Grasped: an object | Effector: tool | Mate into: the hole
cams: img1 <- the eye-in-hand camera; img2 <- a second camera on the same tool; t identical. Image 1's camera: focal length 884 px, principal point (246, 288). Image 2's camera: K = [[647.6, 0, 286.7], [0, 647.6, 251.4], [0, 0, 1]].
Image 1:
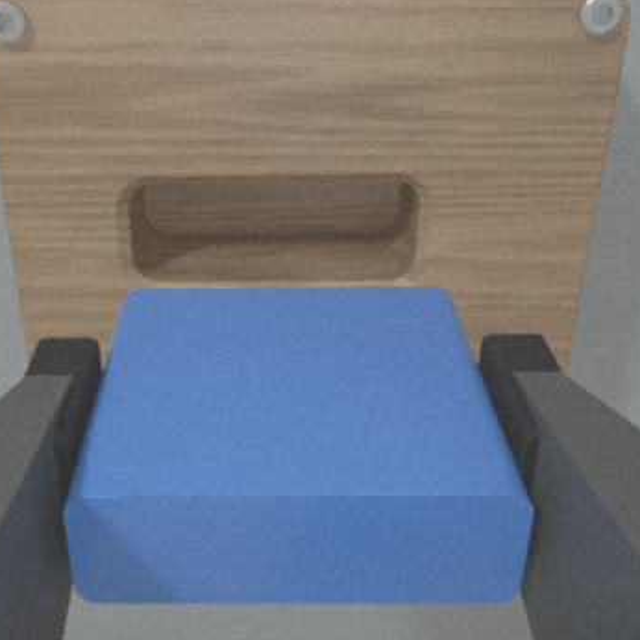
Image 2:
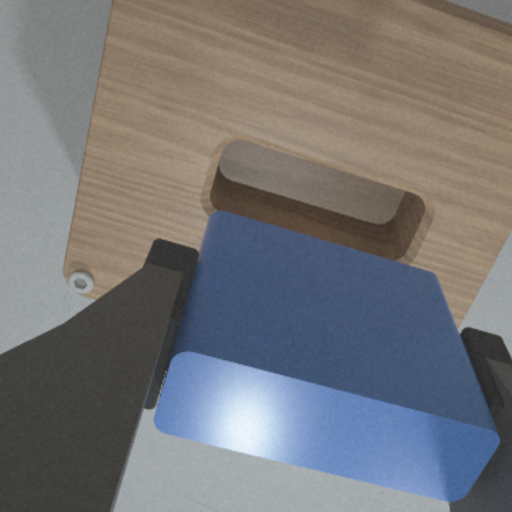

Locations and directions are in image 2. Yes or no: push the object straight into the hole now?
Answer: Yes. It's lined up and straight, so guide it straight in.
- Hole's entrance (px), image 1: (273, 237)
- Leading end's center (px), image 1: (286, 332)
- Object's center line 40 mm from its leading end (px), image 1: (295, 527)
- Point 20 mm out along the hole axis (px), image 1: (275, 291)
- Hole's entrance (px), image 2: (318, 207)
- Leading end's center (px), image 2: (317, 274)
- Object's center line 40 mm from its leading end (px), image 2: (327, 414)
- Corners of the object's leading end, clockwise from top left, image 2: (211, 207), (442, 275), (412, 334), (192, 272)
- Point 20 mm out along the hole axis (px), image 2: (321, 245)
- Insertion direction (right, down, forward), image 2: [0.01, -0.47, 0.88]
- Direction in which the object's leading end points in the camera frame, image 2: [0.01, -0.48, 0.88]
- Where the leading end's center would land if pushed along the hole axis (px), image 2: (313, 205)
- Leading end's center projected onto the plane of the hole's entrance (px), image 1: (281, 237)
